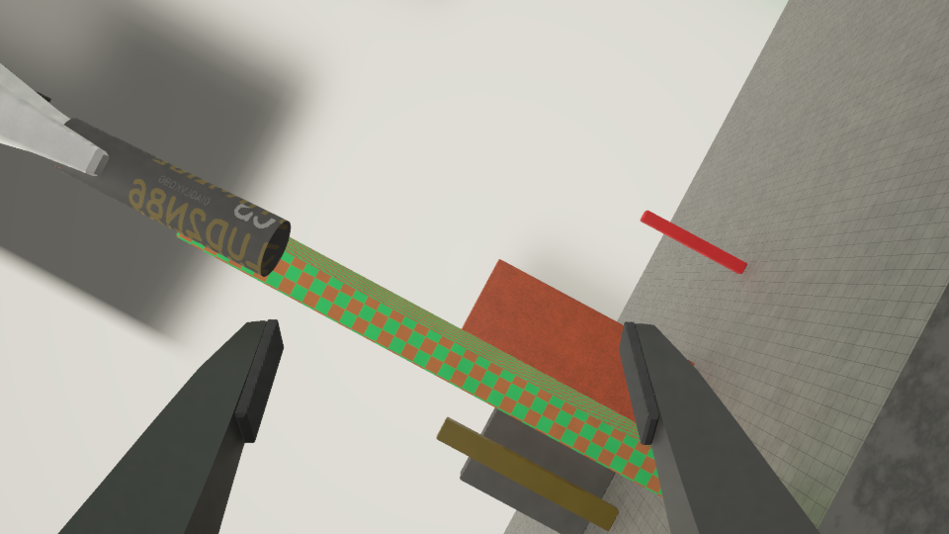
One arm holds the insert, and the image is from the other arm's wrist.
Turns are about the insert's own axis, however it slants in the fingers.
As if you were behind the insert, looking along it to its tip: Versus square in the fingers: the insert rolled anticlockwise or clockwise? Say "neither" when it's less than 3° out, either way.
clockwise
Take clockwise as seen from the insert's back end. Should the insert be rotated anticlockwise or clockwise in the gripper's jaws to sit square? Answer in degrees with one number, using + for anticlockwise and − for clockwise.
+6
